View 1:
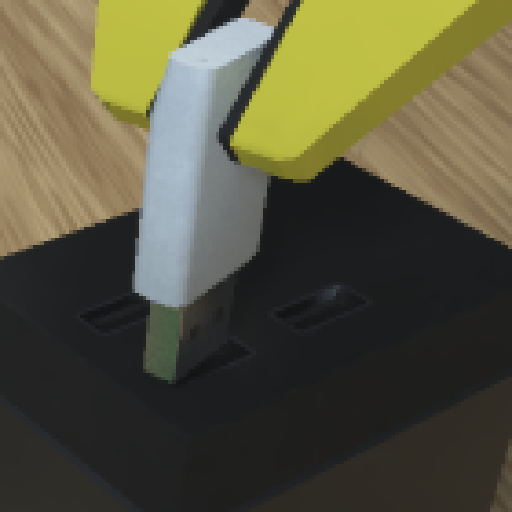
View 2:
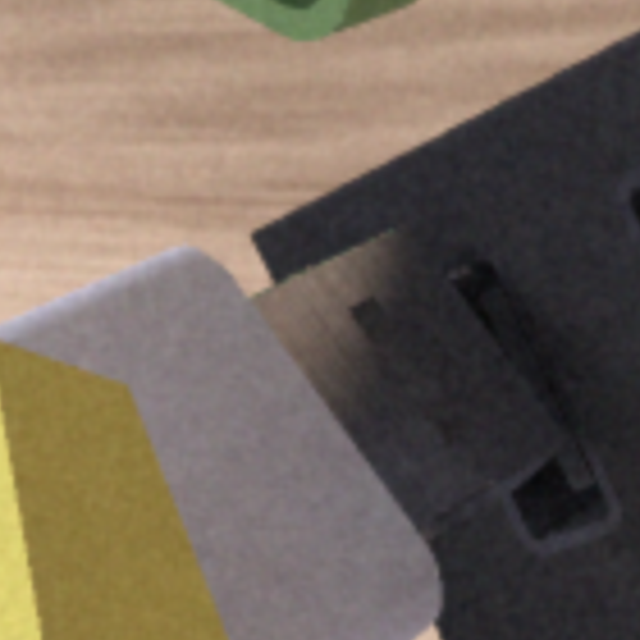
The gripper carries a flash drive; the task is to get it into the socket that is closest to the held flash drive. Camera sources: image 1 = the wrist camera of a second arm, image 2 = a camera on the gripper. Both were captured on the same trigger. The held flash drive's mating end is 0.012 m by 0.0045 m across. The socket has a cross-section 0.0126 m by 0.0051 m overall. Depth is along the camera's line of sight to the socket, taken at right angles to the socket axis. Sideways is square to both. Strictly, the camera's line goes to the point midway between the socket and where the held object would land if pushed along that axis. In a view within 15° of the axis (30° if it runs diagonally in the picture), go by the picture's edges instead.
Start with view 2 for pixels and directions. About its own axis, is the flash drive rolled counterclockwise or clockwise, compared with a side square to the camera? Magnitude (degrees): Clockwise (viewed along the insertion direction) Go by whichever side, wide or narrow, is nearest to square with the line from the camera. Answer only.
counterclockwise, 11°
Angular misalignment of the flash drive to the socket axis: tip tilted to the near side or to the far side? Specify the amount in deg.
0°
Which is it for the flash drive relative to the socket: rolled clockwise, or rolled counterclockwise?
counterclockwise
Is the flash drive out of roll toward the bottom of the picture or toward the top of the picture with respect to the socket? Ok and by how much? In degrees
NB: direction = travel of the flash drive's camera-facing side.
up, 15°
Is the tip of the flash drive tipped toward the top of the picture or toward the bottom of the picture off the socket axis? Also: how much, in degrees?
up, 1°
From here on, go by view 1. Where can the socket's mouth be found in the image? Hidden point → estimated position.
x=200, y=360
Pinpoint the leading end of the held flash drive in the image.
x=185, y=357
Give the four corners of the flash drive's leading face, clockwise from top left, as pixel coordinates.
x=141, y=371, x=196, y=329, x=227, y=343, x=173, y=385
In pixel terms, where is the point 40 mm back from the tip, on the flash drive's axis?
x=226, y=43
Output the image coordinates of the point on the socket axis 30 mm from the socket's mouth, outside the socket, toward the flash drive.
x=229, y=137
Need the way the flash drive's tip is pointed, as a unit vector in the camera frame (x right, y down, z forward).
[-0.05, 0.81, 0.59]
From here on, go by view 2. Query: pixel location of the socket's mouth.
x=512, y=400
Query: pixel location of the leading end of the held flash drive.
x=462, y=354
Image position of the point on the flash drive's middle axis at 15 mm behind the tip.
x=240, y=473
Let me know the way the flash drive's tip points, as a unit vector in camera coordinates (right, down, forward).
[0.65, -0.23, 0.72]
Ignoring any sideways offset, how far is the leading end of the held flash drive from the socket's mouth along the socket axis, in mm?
1.6 mm
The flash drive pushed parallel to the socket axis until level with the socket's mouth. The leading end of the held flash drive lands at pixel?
x=483, y=343
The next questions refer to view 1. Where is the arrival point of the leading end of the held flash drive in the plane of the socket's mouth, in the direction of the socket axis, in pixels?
x=183, y=367
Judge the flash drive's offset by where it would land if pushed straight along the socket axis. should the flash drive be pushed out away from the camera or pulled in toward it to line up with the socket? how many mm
pushed out away from the camera, 2.1 mm
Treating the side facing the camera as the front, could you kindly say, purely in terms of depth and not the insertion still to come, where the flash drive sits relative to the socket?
In front of it
